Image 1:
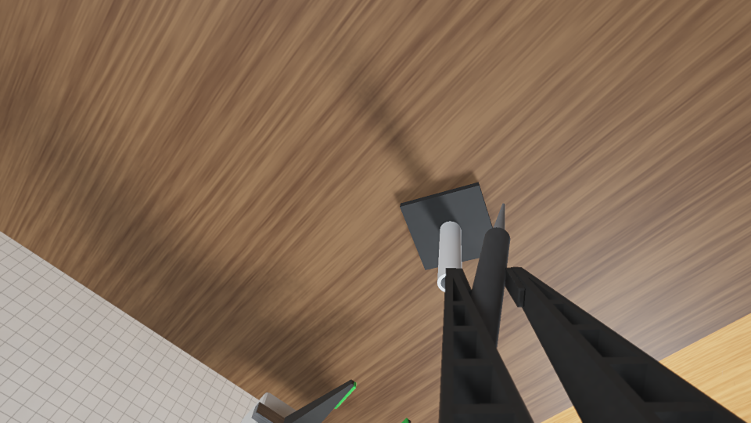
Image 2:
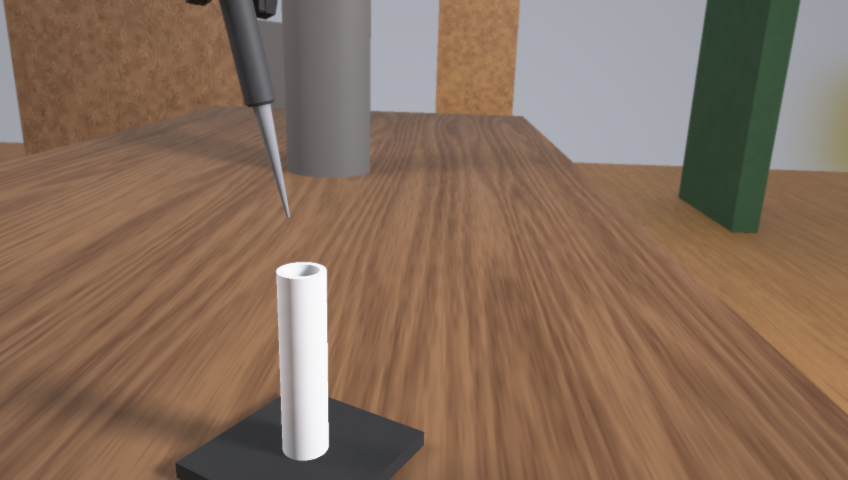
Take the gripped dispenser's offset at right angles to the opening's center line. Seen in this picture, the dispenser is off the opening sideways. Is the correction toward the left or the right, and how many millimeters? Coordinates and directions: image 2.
Toward the right, 3.2 mm
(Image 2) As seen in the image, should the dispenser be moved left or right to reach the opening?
Right
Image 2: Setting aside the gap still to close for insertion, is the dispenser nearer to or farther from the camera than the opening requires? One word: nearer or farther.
farther
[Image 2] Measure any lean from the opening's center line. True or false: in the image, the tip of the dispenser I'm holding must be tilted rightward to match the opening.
False
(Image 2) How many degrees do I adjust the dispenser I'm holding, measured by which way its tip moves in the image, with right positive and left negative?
-11°
